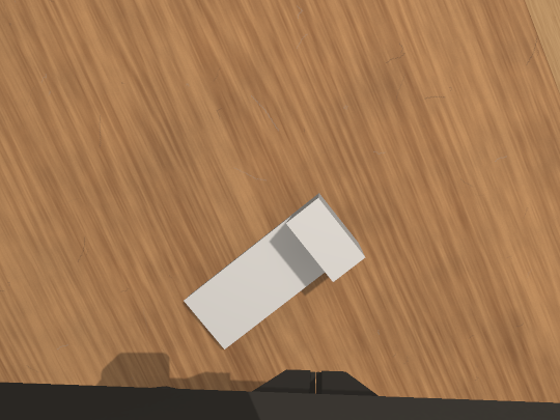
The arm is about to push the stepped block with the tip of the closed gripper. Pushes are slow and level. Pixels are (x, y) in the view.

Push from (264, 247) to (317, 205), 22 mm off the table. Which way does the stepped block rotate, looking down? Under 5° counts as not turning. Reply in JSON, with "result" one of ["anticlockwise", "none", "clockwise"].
{"result": "clockwise"}
